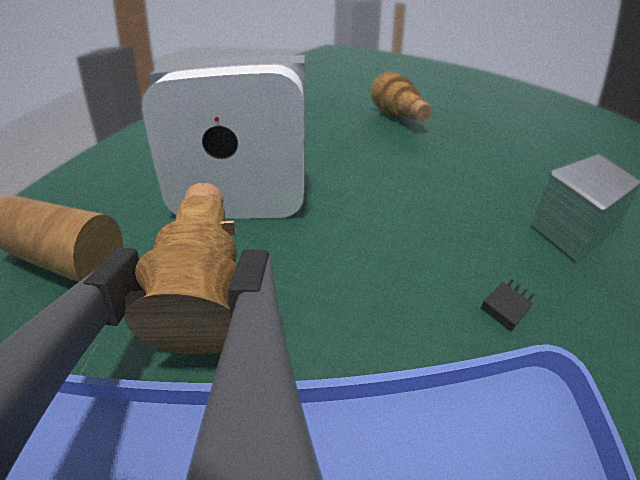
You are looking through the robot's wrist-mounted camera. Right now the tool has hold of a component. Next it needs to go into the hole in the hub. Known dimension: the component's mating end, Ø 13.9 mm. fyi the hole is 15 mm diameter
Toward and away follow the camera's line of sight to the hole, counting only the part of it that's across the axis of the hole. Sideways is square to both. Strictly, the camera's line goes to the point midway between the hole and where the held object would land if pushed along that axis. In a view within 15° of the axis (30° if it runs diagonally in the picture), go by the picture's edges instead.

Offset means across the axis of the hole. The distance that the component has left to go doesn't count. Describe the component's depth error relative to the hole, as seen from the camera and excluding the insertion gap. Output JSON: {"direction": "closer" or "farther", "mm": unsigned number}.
{"direction": "farther", "mm": 9}
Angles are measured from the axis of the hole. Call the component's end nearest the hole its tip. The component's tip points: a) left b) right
a
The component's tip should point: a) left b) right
b
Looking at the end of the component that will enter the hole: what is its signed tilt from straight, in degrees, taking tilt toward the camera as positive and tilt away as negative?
3.8°
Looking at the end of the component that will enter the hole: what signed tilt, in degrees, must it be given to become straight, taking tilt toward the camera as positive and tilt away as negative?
-3.8°
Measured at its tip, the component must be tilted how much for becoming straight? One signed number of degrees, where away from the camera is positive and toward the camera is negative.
+3.8°
